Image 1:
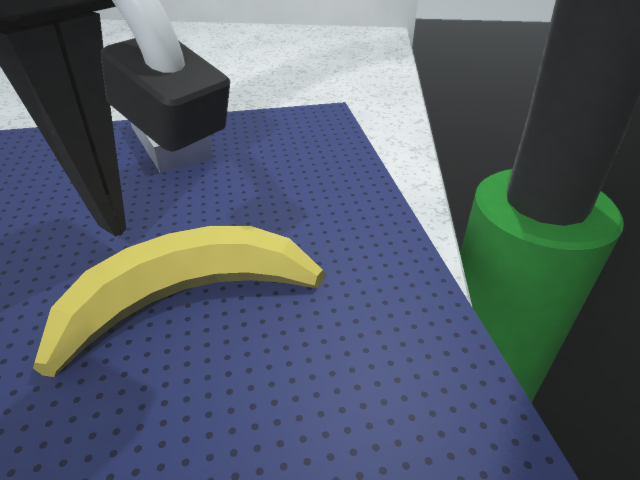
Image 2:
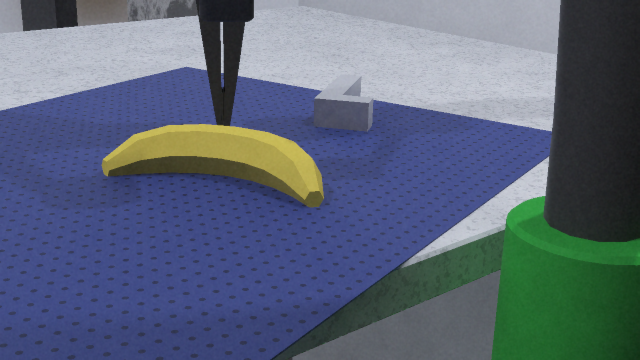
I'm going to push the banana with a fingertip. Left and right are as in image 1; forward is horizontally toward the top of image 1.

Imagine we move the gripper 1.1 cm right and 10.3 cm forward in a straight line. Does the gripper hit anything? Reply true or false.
true
